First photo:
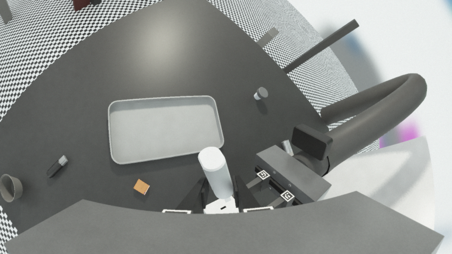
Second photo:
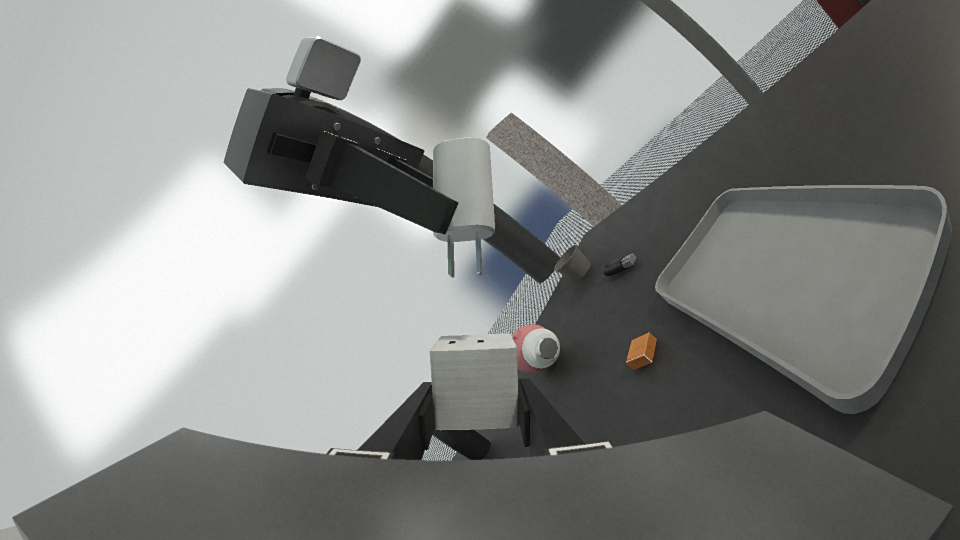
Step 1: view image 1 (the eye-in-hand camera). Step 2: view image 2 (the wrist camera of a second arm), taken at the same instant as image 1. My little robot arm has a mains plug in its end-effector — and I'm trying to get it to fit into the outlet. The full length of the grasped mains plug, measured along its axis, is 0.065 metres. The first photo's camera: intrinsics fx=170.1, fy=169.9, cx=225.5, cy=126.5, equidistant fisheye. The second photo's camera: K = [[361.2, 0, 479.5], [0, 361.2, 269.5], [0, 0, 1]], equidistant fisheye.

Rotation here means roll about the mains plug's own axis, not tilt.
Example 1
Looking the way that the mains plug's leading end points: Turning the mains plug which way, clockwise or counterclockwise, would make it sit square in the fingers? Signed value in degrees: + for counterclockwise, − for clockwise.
-23
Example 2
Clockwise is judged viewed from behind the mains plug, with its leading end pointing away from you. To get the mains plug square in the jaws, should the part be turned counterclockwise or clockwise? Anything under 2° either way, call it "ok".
clockwise
